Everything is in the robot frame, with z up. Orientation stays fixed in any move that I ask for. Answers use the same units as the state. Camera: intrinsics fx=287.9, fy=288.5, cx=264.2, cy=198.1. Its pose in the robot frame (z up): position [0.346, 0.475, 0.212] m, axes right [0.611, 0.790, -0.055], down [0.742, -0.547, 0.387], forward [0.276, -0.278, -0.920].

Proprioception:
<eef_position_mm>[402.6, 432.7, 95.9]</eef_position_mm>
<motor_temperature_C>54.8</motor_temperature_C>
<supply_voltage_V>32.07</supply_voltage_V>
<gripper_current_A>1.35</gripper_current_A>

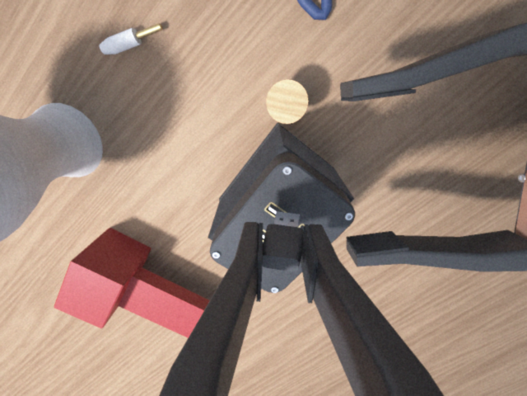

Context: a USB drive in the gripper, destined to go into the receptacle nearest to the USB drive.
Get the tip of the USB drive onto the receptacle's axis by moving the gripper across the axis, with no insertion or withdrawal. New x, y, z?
[399.9, 428.4, 96.2]
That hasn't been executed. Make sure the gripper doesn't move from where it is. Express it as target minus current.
[0.0, 0.0, 0.0]
